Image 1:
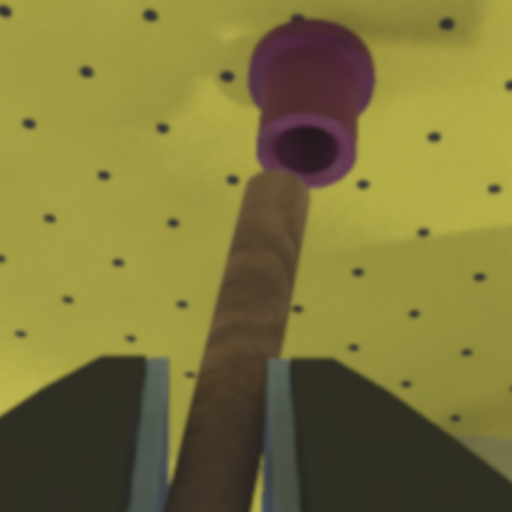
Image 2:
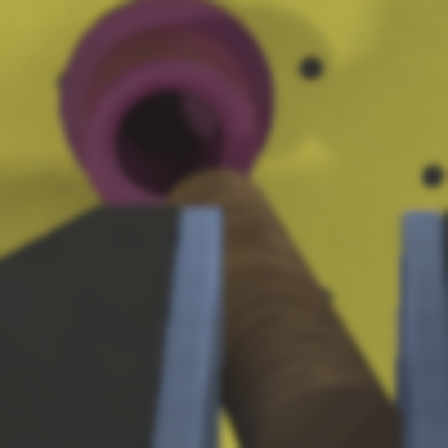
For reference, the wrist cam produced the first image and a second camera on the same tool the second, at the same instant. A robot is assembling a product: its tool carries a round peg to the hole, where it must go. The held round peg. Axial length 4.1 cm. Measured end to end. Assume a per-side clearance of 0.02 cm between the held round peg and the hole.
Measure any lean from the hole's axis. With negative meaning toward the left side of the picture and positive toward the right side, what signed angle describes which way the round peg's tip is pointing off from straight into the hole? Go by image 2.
-5°
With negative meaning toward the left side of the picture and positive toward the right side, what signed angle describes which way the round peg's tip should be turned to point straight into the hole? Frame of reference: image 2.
+5°
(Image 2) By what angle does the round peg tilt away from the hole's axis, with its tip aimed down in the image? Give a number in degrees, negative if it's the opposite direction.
1
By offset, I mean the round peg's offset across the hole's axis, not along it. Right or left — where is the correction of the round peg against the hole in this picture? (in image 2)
Left
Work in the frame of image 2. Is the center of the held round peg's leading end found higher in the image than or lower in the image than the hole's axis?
lower
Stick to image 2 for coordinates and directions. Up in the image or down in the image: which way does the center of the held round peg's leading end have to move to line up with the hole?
up
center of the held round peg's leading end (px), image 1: (277, 194)
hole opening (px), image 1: (306, 154)
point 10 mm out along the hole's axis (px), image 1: (301, 215)
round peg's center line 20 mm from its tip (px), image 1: (245, 341)
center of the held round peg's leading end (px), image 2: (216, 226)
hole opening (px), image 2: (170, 146)
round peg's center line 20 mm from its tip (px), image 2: (262, 320)
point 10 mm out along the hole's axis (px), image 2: (172, 183)
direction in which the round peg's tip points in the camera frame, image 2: [-0.23, -0.10, 0.97]
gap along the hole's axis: 9.9 mm
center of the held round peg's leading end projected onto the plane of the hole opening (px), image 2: (211, 186)
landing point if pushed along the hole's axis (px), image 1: (283, 134)
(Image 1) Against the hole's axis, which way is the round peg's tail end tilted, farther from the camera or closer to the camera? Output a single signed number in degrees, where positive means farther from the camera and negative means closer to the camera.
1
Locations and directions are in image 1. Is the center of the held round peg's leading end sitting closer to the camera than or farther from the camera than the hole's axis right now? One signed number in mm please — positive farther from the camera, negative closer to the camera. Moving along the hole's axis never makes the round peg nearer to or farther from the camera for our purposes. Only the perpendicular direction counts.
-2.8
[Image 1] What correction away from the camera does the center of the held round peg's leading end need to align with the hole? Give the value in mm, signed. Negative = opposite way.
2.8
